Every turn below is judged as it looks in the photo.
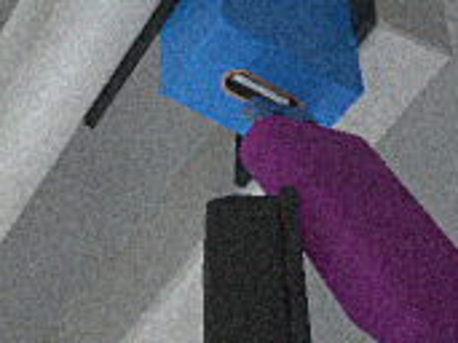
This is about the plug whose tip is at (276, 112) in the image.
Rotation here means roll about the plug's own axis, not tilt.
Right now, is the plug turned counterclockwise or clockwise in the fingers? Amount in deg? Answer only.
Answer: Clockwise, 23°

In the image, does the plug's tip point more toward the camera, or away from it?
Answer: Away
